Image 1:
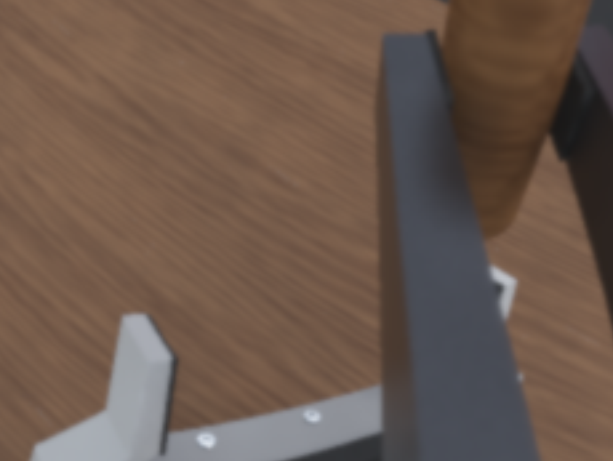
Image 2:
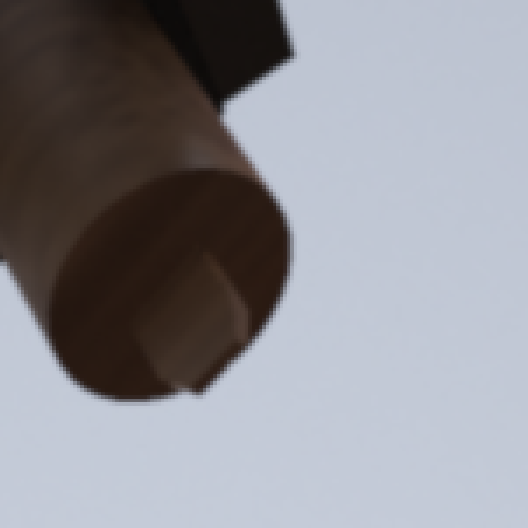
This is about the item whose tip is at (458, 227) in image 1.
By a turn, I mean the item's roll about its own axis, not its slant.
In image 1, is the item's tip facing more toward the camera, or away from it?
away
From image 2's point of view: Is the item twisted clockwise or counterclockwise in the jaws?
counterclockwise
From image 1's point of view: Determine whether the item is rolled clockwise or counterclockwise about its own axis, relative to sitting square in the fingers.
clockwise
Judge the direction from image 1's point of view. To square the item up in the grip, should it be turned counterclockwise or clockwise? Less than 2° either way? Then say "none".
counterclockwise
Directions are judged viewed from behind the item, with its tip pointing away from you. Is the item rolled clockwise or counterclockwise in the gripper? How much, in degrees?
clockwise, 19.5°
